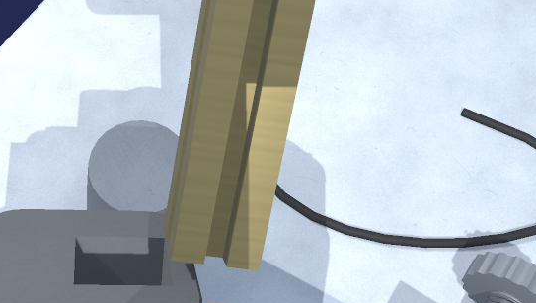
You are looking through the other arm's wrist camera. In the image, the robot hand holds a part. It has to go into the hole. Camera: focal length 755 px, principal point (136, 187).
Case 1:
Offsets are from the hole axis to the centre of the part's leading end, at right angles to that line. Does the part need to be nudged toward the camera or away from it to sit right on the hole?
Toward it
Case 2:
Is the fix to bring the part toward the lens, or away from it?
Toward the lens, 2.3 mm.
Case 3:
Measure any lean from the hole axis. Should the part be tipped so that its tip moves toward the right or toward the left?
Its tip should move toward the right.
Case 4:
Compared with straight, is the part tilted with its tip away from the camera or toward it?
It's tilted with its tip toward the camera.
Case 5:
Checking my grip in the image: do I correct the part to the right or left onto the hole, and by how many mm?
Left, 15.1 mm
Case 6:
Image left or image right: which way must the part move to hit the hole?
Image left
